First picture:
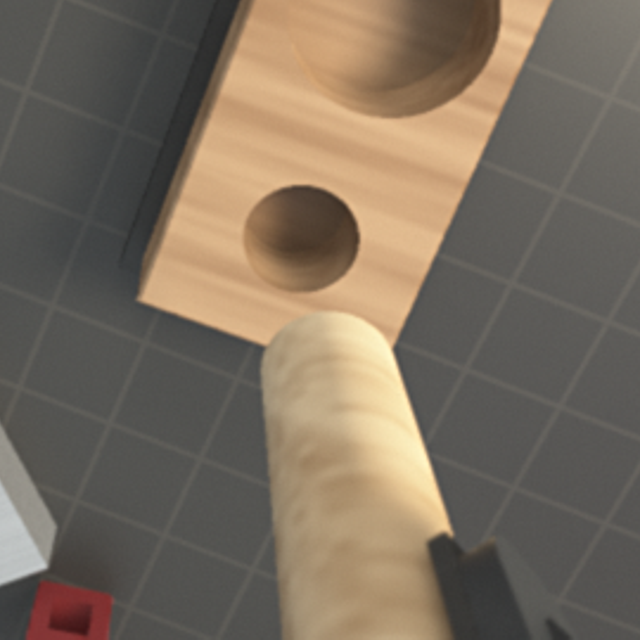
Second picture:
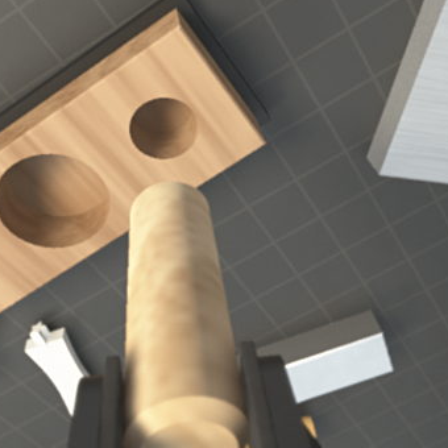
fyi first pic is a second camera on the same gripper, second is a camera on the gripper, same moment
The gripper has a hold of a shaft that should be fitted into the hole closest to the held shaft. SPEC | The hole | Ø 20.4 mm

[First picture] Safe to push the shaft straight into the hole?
Yes. It's lined up and straight, so guide it straight in.

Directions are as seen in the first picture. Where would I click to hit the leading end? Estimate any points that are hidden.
[326, 364]

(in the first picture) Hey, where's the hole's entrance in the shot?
[301, 239]

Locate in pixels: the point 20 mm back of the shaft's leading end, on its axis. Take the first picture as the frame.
[345, 457]

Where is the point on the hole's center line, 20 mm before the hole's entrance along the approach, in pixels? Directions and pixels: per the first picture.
[311, 293]

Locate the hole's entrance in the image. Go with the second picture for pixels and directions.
[164, 129]

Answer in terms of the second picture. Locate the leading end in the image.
[170, 209]

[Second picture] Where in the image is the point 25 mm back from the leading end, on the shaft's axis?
[175, 288]

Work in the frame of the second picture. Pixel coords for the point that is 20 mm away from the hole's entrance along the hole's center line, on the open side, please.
[166, 163]

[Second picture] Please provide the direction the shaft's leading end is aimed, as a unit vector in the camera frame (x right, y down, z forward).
[-0.11, -0.43, 0.89]

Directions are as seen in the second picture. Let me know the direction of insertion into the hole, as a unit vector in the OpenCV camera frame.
[-0.11, -0.43, 0.89]

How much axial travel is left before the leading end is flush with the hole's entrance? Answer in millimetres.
40.4 mm

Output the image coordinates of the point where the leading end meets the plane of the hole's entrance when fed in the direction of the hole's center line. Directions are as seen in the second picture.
[164, 129]

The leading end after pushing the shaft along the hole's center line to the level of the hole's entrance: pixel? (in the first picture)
[301, 239]
